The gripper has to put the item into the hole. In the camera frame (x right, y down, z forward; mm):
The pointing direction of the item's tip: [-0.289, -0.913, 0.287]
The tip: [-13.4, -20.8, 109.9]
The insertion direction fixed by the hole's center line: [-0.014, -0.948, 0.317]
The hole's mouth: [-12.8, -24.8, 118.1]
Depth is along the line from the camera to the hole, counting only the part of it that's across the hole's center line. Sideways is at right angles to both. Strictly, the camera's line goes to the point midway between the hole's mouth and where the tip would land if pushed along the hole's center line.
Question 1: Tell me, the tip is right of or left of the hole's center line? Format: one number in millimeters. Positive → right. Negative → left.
-1.4

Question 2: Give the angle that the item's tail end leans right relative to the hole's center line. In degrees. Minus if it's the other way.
16

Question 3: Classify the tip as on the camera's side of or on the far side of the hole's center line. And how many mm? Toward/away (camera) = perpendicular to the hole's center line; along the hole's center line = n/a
camera's side, 6.4 mm
